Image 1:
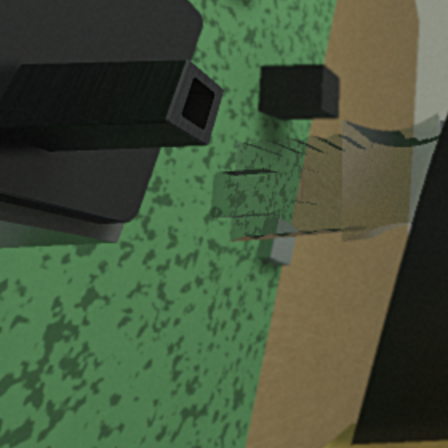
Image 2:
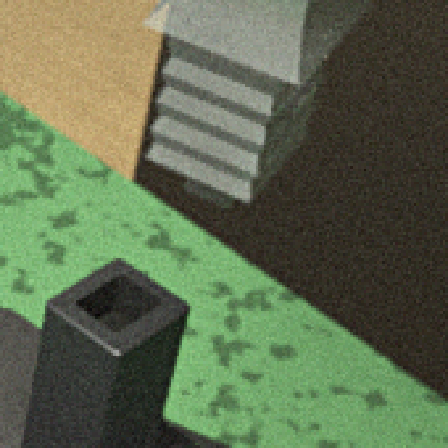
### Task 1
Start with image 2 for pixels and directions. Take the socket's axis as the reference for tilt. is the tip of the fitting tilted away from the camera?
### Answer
yes
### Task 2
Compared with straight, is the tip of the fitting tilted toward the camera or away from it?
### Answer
The tip is tilted 2° away from the camera.
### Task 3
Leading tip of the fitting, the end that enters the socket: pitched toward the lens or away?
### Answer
Away
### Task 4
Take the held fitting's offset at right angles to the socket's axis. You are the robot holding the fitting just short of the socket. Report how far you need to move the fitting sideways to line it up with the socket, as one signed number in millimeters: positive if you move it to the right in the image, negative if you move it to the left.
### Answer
-9.7 mm
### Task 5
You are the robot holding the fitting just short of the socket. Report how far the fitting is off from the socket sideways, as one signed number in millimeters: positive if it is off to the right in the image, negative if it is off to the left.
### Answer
+9.7 mm
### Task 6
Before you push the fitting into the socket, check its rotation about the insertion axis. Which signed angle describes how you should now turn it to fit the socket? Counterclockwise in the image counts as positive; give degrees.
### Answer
-11°
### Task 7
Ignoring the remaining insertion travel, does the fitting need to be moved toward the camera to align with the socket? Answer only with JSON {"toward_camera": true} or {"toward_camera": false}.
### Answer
{"toward_camera": true}
